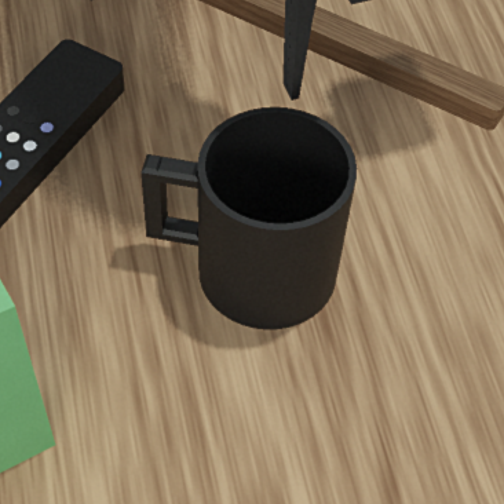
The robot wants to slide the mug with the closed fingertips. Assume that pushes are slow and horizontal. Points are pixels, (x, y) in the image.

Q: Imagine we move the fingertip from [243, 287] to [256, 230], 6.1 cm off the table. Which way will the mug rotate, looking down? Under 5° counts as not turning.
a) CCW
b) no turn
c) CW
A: b

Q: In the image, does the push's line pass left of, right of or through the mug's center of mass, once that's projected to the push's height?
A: Through it

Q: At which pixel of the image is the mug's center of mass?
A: [259, 227]

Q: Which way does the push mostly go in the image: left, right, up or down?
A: up
